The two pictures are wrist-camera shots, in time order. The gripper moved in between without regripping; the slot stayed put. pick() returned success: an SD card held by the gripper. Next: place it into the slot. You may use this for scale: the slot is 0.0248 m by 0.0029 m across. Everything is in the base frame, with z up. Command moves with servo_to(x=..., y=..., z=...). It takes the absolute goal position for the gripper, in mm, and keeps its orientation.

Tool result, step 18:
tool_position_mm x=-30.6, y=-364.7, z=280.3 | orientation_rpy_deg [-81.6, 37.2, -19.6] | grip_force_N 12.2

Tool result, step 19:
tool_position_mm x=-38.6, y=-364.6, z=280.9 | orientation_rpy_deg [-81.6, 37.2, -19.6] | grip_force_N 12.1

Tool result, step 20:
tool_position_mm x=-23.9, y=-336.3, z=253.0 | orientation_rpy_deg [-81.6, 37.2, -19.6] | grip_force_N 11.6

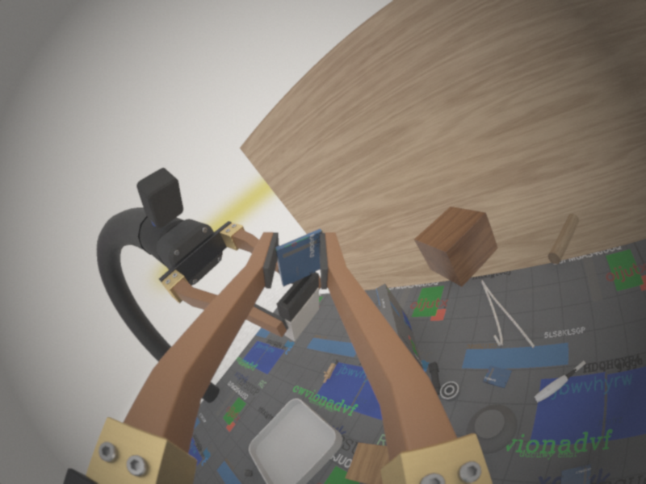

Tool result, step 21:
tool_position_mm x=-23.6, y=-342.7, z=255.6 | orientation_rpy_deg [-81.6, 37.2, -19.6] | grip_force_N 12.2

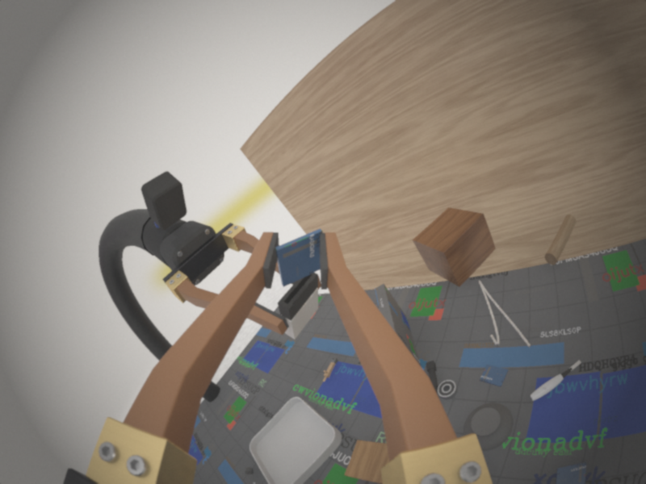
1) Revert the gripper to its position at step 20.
servo_to(x=-23.9, y=-336.3, z=253.0)
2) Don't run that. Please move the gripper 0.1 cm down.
servo_to(x=-23.6, y=-342.7, z=254.6)
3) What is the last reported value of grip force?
12.2 N
